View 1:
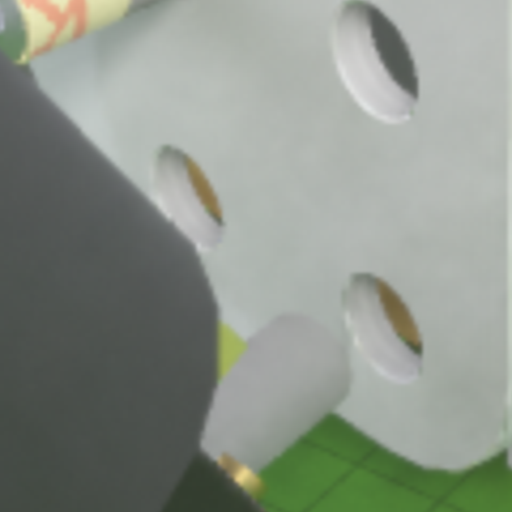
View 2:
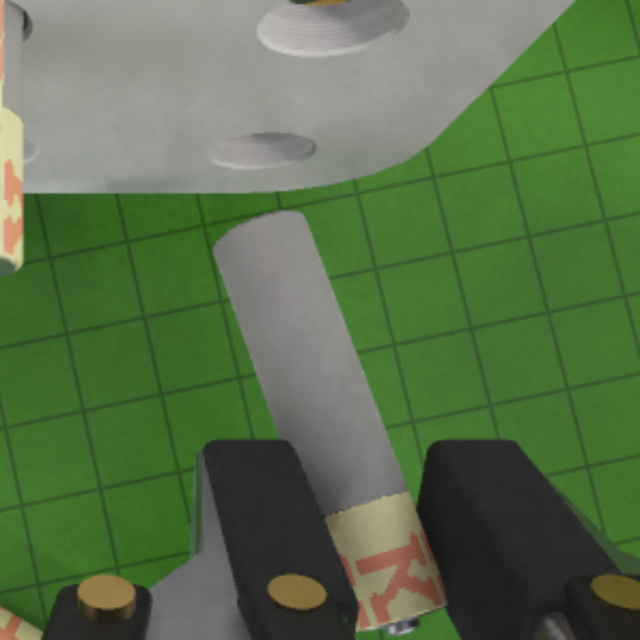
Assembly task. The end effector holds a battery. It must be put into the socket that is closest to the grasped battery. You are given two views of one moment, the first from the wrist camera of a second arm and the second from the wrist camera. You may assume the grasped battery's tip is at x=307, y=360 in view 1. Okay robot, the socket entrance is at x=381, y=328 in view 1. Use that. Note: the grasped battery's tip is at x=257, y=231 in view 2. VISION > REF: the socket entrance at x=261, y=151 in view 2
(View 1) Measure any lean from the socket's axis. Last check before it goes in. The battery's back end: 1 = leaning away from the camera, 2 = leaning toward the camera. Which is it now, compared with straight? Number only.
2

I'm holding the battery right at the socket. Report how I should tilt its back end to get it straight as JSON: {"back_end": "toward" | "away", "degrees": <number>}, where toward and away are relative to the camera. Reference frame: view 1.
{"back_end": "away", "degrees": 17.3}

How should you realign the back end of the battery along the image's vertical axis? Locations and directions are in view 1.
Tilt it up

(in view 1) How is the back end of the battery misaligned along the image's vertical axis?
Tilted down

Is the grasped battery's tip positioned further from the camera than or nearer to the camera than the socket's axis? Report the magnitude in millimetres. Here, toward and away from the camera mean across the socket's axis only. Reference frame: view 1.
0.1 mm further
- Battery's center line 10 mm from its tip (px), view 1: x=251, y=405
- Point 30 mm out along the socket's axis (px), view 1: x=144, y=461
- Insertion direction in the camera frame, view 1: [0.72, -0.47, 0.52]
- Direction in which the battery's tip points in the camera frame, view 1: [0.48, -0.49, 0.73]
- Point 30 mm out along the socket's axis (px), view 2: x=265, y=420
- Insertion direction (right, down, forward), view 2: [0.00, -1.00, 0.08]
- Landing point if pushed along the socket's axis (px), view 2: x=256, y=150
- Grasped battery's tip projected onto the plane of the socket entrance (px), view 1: x=377, y=321
